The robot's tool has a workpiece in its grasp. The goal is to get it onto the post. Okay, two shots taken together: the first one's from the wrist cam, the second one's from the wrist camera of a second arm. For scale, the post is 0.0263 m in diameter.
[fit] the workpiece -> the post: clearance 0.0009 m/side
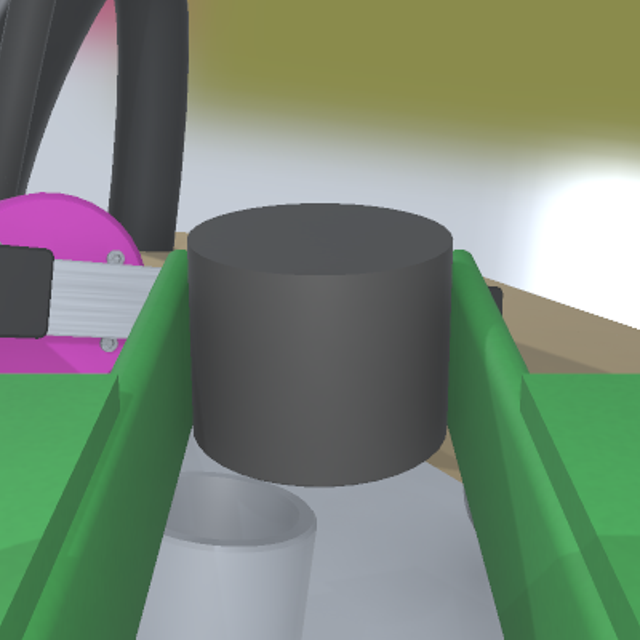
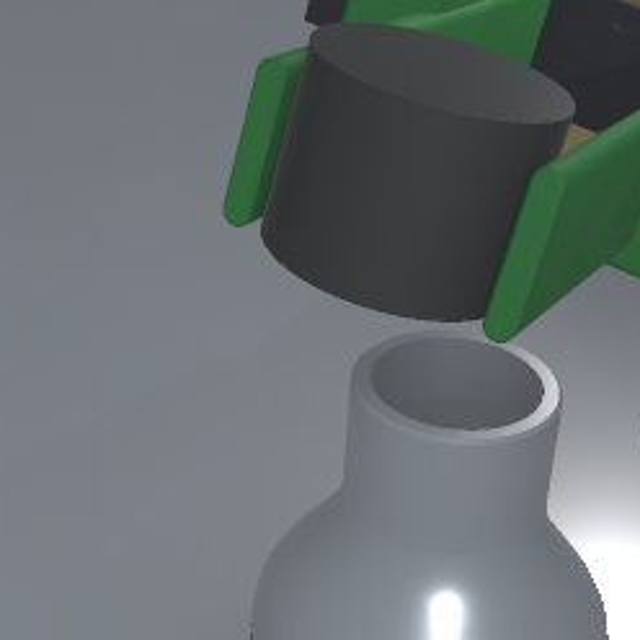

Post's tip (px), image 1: (217, 505)
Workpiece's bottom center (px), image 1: (319, 424)
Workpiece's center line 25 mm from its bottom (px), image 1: (319, 236)
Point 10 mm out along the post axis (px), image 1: (227, 430)
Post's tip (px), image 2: (456, 381)
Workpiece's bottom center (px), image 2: (385, 261)
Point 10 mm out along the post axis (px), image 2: (464, 312)
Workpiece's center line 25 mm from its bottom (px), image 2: (442, 71)
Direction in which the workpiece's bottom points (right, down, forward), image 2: [-0.23, 0.88, 0.43]
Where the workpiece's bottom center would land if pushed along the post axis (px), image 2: (377, 349)
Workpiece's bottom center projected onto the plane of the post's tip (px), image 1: (306, 521)
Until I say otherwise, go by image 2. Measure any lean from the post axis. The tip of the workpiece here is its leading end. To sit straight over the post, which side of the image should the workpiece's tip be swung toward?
Right
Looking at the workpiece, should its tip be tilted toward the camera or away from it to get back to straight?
away
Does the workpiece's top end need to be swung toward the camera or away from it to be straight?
The top end needs to be swung toward the camera.
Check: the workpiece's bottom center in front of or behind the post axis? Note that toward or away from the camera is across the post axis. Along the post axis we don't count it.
Behind
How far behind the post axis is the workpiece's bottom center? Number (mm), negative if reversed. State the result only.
+6
